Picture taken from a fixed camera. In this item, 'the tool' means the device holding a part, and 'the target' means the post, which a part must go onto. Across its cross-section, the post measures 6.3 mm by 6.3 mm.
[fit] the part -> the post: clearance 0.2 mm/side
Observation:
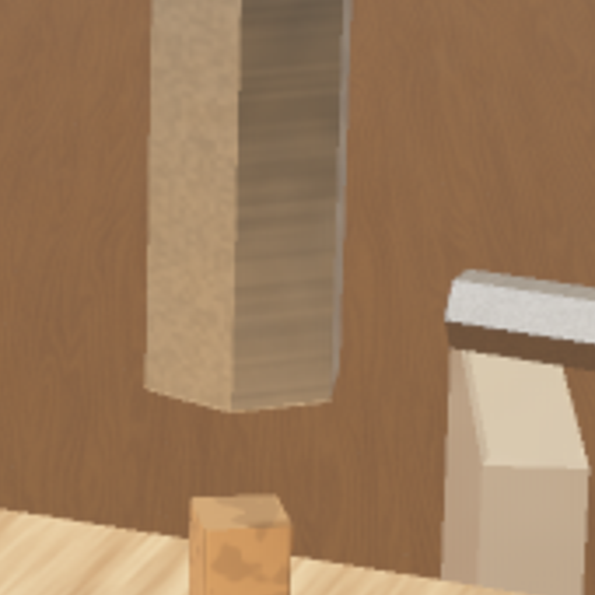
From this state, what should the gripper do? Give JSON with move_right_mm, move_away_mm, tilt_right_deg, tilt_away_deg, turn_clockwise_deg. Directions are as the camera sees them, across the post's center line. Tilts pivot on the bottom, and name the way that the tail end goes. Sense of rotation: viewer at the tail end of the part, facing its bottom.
{"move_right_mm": 0.0, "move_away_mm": 1.8, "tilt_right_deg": 0, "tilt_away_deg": 0, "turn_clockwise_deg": 13}
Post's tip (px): [240, 512]
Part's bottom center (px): [243, 380]
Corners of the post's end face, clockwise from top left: [189, 497], [275, 494], [293, 527], [204, 530]
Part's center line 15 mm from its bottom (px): [248, 175]
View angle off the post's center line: 69 degrees
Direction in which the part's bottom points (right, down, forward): [0.01, 0.96, 0.27]
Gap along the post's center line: 11 mm
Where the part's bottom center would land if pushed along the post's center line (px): [239, 521]
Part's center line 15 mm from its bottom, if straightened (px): [248, 175]
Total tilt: 0 degrees
